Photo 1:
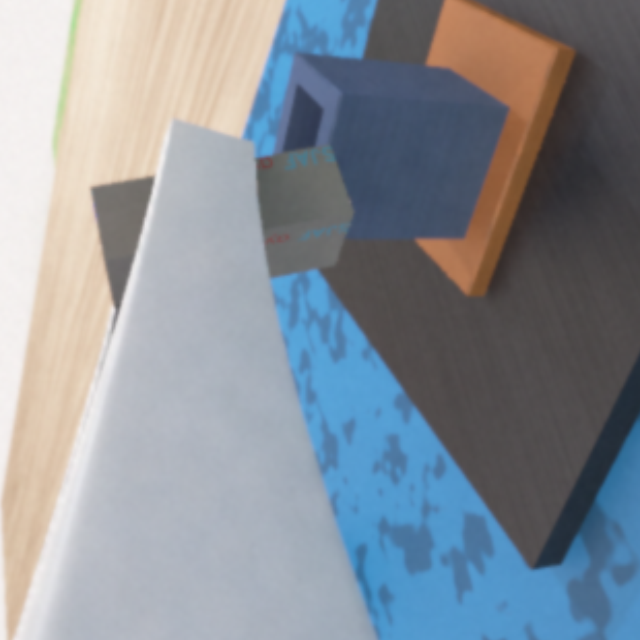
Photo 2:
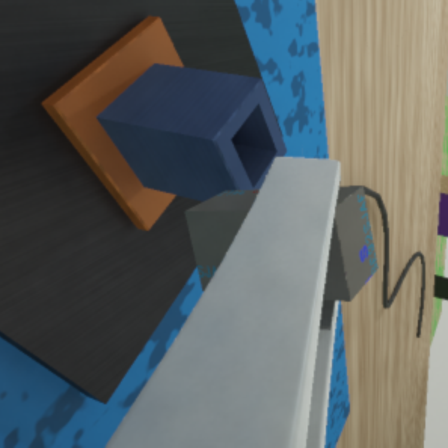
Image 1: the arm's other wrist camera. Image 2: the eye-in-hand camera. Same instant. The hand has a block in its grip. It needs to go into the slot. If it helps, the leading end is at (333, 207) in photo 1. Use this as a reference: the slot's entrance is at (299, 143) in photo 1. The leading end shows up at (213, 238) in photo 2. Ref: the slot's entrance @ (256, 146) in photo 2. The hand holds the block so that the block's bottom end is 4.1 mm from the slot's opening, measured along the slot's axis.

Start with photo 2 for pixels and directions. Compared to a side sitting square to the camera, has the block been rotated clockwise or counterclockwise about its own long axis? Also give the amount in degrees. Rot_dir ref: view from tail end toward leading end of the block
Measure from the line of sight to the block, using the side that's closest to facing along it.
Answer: 26° counterclockwise

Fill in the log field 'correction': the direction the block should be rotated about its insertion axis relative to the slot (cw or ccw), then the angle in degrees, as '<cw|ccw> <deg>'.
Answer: ccw 31

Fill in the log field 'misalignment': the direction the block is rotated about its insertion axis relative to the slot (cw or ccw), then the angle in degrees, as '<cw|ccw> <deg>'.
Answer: cw 31

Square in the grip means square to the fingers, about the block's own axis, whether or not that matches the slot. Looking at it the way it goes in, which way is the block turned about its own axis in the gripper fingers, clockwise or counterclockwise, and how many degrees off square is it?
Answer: 18° clockwise

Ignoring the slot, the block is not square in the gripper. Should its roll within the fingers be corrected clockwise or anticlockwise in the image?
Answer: Anticlockwise

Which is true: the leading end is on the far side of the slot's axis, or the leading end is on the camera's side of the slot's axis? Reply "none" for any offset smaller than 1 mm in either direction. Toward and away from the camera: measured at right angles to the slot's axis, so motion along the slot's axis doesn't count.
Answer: camera's side

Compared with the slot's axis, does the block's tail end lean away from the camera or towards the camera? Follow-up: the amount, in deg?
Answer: 11° towards

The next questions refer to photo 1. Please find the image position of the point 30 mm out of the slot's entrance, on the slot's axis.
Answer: (115, 133)

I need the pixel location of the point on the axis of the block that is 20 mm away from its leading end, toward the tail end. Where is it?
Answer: (190, 234)

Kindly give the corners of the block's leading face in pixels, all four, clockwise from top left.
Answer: (330, 144), (354, 212), (335, 265), (314, 203)

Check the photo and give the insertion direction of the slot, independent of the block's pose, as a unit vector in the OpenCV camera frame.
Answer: [0.92, 0.01, 0.38]

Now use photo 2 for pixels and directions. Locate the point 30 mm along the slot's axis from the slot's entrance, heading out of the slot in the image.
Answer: (379, 169)

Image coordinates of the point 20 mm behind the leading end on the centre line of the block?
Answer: (299, 239)

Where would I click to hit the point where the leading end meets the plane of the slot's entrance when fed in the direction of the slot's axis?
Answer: (196, 234)

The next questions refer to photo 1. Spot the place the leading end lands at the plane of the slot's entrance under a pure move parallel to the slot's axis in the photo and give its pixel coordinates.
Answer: (359, 207)

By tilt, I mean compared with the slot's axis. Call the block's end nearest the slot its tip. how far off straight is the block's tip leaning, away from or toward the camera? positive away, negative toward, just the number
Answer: -10°

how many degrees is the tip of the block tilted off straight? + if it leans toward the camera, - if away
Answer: +10°
